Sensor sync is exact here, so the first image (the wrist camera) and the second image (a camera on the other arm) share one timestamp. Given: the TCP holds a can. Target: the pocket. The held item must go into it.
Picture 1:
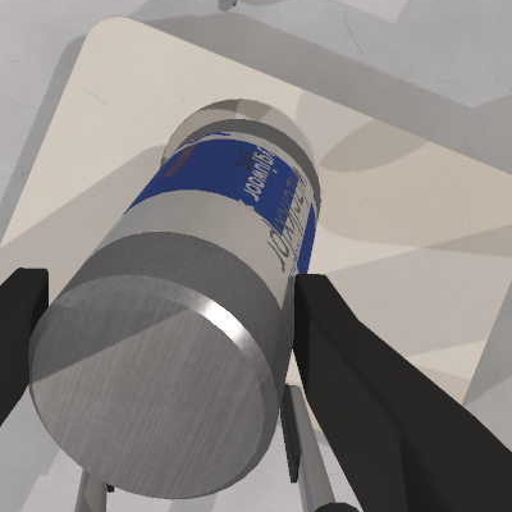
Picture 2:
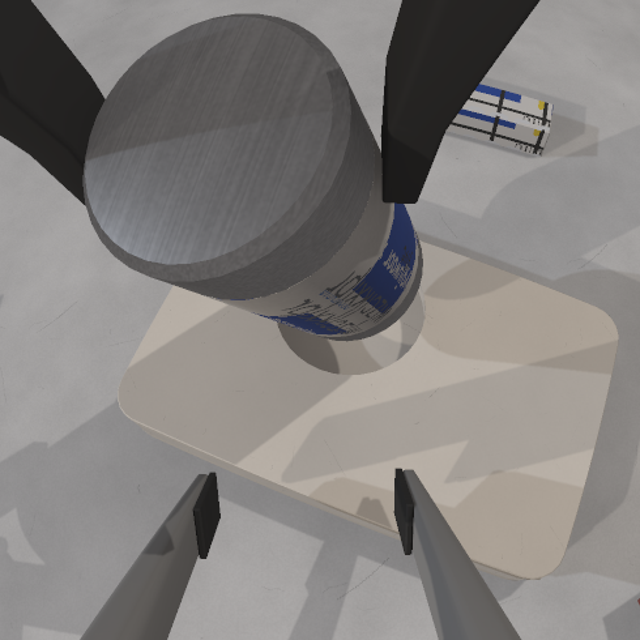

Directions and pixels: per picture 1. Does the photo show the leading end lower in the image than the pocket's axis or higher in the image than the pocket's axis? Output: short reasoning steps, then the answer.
Leading end at [242, 192], pocket at [239, 178]
Gap along the axis ≈ 28.7 mm
Pushed straight in, it lands at [237, 187]
Its miss has a component of 8.5 px down in the image
Scale that way ≈ 3.14 px/mm
Offset = 8.5 / 3.14 = 2.7 mm
Answer: Lower
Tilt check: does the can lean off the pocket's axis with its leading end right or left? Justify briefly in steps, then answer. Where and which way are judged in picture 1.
Leading end at [242, 192]
50 mm back along its center line: [202, 276]
If it were straight, that would be at [255, 205]
The difference has a component of 52.0 px left
At about 4.61 px/mm, that's 52.0 / 4.61 = 11.3 mm
Its tail end leans asin(11.3 / 50) = 13° that way, so its leading end points right
Answer: Right
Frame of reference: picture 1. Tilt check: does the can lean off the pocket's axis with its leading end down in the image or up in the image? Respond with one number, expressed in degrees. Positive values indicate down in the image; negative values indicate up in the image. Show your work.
Leading end at [242, 192]
50 mm back along its center line: [202, 276]
If it were straight, that would be at [255, 205]
The difference has a component of 73.0 px down in the image
At about 4.62 px/mm, that's 73.0 / 4.62 = 15.8 mm
Its tail end leans asin(15.8 / 50) = 18° that way, so its leading end points up in the image
Answer: -18
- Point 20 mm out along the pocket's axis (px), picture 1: [242, 181]
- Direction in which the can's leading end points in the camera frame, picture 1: [0.22, -0.31, 0.93]
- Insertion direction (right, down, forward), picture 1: [0.00, 0.01, 1.00]
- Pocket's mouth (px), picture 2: [350, 304]
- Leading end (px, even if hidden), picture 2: [348, 266]
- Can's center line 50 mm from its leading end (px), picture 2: [293, 215]
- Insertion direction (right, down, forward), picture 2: [0.02, 0.33, 0.94]
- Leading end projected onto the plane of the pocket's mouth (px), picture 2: [348, 312]
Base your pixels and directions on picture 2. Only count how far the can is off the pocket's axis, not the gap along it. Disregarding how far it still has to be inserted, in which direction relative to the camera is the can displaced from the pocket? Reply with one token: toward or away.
toward
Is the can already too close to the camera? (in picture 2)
Yes
